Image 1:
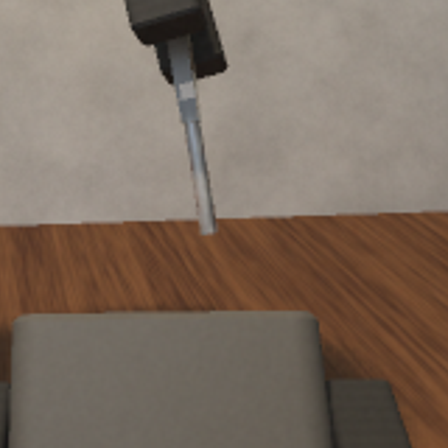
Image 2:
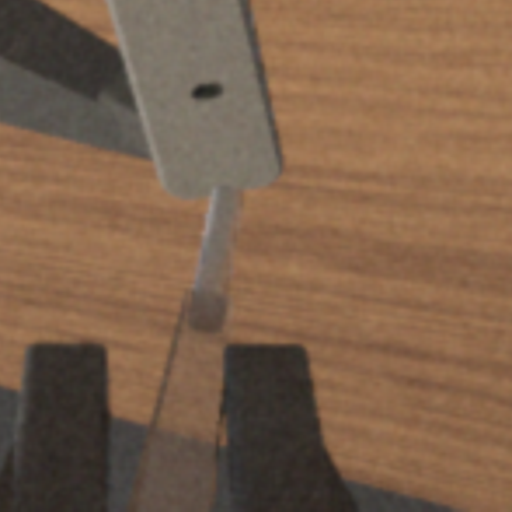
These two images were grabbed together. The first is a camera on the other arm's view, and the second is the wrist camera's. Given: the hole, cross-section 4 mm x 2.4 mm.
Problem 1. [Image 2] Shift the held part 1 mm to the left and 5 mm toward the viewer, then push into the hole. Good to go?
Not yet. Swing the held part's rear end 14° to the right and 5° away from the viewer, pivoting on its leading end. Roll it 9° anticlockwise, as seen from its rear end. Then make that move, and guide it straight in.
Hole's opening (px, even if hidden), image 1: (171, 319)
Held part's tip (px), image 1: (209, 233)
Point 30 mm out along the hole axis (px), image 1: (160, 88)
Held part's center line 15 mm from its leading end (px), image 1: (191, 117)
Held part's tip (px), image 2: (228, 193)
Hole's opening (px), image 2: (207, 91)
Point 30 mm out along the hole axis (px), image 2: (238, 319)
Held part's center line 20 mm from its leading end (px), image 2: (201, 347)
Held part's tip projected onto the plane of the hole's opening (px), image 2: (218, 125)
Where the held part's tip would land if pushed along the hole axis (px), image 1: (215, 318)
